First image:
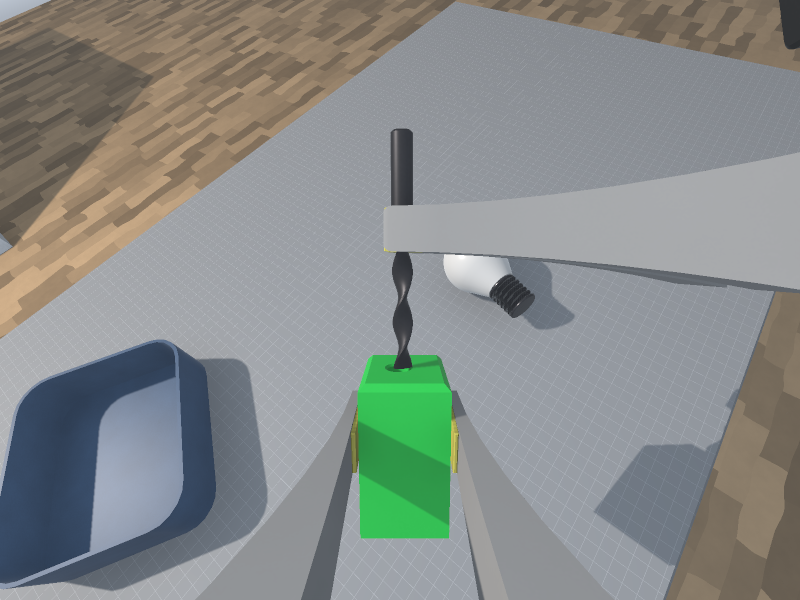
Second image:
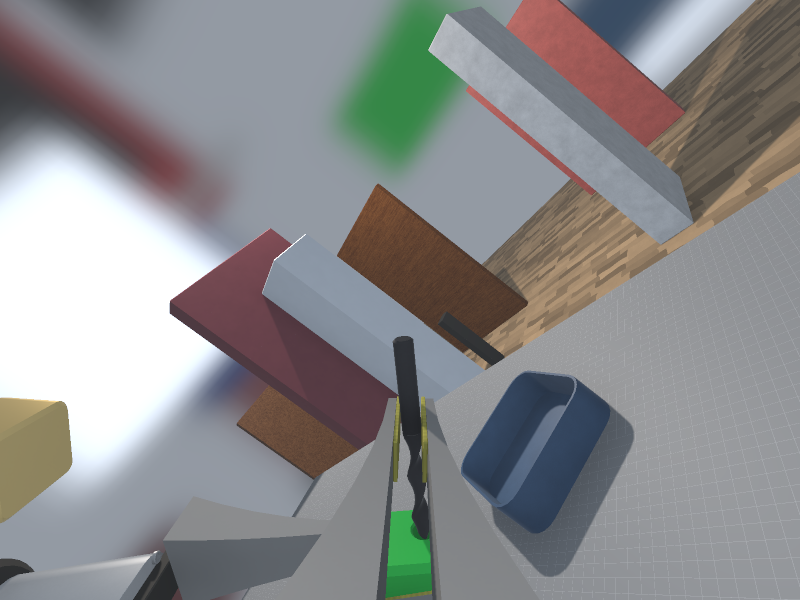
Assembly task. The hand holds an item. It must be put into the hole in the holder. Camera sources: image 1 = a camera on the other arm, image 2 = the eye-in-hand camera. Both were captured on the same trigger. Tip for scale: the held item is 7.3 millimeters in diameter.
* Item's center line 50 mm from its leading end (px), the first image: (402, 227)
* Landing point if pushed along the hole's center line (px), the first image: (402, 367)
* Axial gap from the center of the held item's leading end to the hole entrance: 0.3 mm
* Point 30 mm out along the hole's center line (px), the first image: (398, 285)
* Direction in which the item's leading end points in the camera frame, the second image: [0.10, 0.97, 0.22]
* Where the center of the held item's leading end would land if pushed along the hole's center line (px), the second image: (422, 532)
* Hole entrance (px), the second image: (423, 529)
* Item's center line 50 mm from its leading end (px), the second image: (410, 417)
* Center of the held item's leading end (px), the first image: (402, 367)

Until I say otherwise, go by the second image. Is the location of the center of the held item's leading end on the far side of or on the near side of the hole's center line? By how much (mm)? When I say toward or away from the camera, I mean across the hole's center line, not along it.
Near side, 1.5 mm

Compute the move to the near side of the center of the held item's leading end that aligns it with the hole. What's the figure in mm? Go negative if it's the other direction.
-1.5
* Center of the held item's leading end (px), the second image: (422, 532)
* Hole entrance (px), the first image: (398, 367)

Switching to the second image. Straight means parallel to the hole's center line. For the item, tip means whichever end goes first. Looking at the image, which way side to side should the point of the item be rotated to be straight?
Left

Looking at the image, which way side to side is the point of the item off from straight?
Right

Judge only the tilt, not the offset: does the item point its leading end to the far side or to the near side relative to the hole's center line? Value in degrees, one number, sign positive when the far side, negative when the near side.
0
